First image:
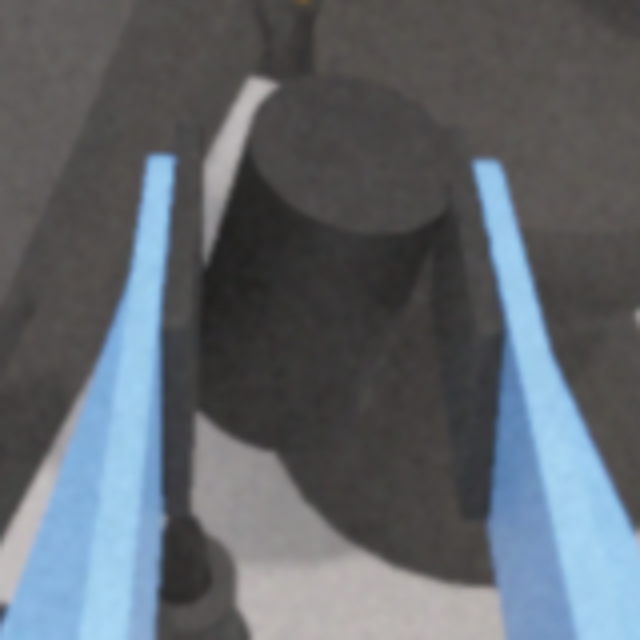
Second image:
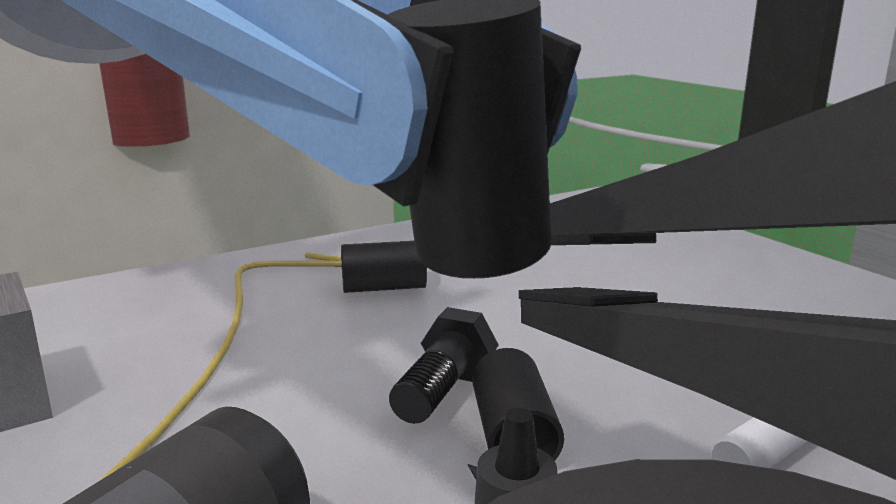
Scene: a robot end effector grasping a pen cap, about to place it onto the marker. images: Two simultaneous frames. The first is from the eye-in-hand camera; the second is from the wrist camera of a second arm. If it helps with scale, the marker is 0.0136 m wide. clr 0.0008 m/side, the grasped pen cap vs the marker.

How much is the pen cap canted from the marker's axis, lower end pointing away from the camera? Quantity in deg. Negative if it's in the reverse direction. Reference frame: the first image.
-1

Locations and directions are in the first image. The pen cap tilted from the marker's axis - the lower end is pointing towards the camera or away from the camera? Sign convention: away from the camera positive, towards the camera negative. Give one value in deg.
-1

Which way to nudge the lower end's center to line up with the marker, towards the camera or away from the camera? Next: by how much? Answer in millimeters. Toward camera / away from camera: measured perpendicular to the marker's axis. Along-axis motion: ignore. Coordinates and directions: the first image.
1 mm away

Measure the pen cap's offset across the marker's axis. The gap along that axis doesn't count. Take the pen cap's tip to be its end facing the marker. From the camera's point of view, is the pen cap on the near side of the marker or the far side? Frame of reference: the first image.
The near side.

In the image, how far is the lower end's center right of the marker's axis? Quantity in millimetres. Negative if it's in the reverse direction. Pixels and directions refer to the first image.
7

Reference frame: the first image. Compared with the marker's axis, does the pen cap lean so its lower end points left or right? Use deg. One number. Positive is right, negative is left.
-9

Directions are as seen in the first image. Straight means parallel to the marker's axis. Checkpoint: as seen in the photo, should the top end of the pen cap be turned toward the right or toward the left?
left
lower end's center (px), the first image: (272, 373)
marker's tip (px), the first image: (183, 528)
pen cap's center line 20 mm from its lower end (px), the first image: (324, 231)
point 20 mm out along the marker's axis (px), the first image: (190, 411)
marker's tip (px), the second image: (519, 414)
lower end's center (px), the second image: (483, 246)
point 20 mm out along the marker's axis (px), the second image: (524, 291)
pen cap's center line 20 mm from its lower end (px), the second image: (469, 97)
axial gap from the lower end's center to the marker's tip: 28 mm
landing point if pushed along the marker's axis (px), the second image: (479, 431)
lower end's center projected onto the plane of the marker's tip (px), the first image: (255, 543)
